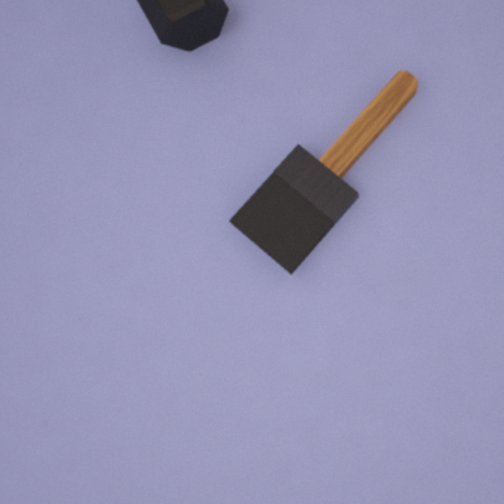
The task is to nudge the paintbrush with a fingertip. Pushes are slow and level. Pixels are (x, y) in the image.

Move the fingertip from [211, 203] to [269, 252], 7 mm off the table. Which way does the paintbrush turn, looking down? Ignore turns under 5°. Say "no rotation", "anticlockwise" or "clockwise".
anticlockwise
